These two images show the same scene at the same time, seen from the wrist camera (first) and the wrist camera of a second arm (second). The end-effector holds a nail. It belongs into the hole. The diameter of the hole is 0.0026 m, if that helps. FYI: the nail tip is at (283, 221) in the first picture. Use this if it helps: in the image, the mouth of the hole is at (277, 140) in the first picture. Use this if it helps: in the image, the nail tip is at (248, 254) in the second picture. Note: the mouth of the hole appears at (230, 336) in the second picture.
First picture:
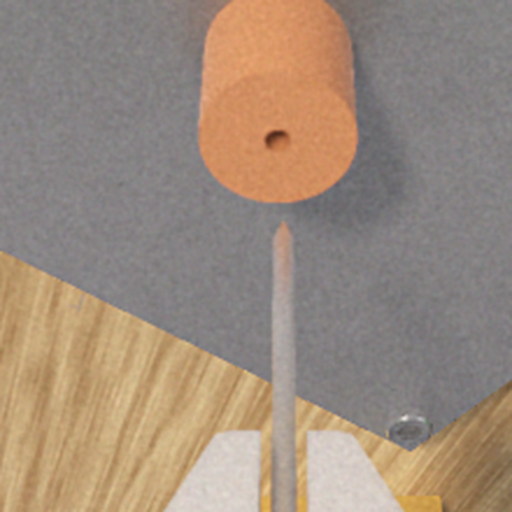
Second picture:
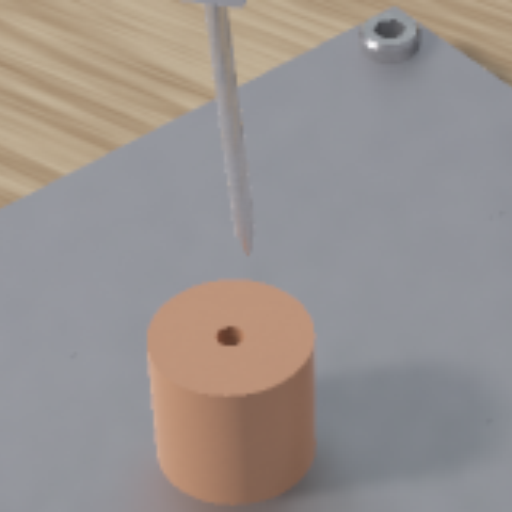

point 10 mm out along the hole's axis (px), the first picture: (277, 210)
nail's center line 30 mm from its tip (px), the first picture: (283, 466)
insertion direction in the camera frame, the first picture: [0.00, -0.80, 0.60]
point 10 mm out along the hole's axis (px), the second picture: (225, 250)
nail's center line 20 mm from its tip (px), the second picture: (222, 57)
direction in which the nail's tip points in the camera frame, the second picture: [0.12, 0.60, 0.79]
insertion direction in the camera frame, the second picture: [0.05, 0.59, 0.81]
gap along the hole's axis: 9.5 mm
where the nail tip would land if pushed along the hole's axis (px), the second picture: (251, 335)
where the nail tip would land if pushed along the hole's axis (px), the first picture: (283, 156)
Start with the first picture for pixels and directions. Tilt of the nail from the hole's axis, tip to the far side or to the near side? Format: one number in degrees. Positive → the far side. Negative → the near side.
4.1
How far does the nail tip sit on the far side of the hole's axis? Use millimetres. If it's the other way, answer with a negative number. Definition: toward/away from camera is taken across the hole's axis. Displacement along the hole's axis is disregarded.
1.9
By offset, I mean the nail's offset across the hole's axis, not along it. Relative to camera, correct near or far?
Near
